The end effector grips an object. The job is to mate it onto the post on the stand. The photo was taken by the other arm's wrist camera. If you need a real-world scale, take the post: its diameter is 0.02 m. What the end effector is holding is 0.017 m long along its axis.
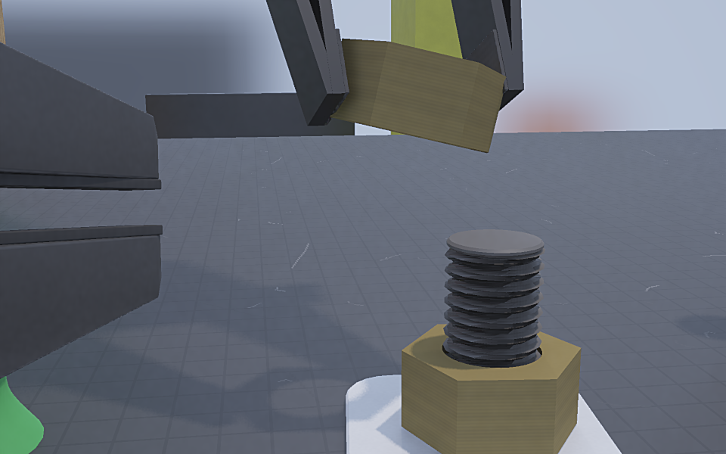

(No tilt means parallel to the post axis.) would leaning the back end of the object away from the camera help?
no
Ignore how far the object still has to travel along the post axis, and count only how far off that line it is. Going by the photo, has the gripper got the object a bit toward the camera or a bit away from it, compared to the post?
A bit away from the camera, 18.9 mm.
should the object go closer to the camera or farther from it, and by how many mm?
closer to the camera, 18.9 mm
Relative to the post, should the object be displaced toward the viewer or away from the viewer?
Toward the viewer
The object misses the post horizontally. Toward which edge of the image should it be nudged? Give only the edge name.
right
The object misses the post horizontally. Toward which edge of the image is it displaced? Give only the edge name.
left
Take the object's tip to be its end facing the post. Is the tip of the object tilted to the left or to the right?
The tip is tilted to the left.
